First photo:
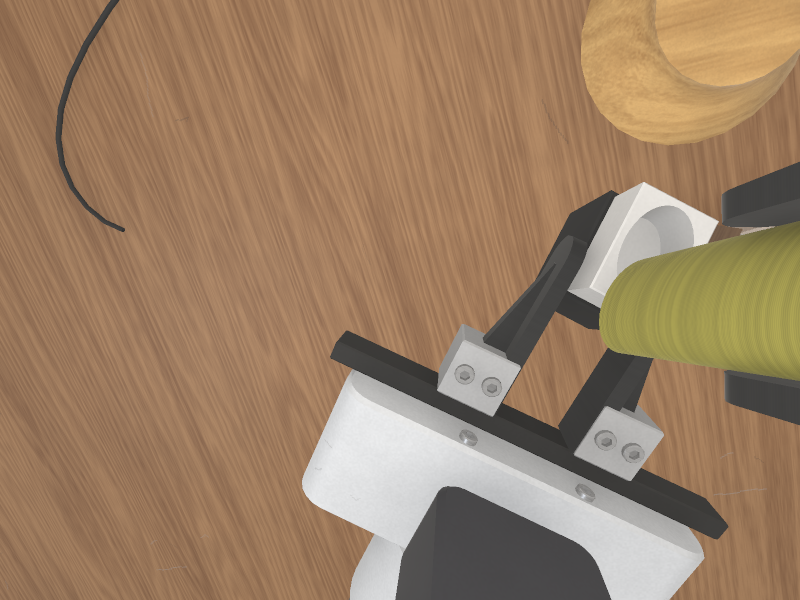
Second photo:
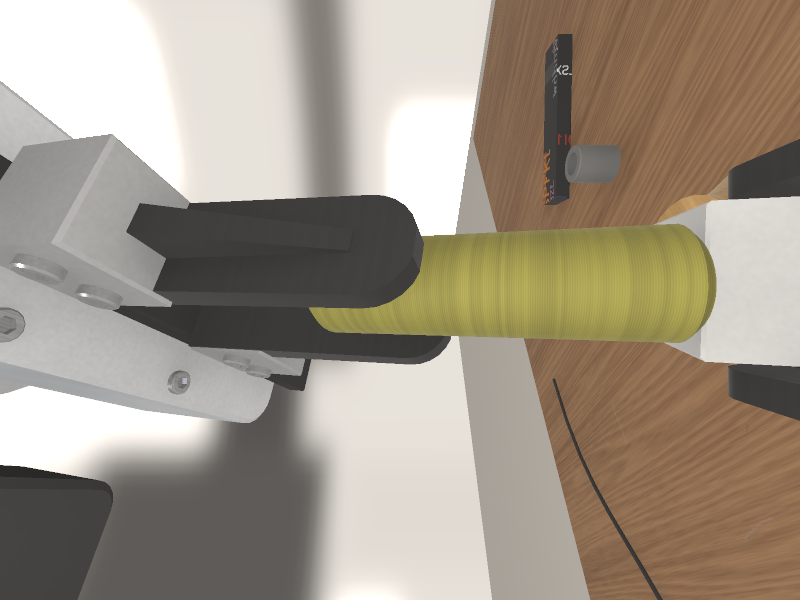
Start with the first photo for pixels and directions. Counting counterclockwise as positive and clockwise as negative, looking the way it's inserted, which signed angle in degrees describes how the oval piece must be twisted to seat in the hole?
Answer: 3°
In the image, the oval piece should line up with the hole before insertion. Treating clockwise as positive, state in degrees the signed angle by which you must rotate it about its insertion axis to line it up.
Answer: -3°
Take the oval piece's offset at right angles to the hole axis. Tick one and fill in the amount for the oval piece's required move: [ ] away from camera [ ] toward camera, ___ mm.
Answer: Away from camera, 8.0 mm
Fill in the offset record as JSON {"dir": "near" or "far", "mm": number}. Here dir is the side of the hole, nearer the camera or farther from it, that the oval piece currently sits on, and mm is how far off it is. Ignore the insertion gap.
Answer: {"dir": "near", "mm": 8.0}
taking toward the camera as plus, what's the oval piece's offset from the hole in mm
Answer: +8.0 mm
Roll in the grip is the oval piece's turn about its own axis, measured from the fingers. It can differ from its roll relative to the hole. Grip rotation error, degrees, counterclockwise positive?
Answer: -30°
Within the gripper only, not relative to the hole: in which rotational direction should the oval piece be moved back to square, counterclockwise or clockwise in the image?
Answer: Counterclockwise
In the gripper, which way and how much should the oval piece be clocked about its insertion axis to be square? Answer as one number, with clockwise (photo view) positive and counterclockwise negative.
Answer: -30°
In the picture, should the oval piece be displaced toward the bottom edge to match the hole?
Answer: No
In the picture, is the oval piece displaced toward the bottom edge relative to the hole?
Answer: Yes
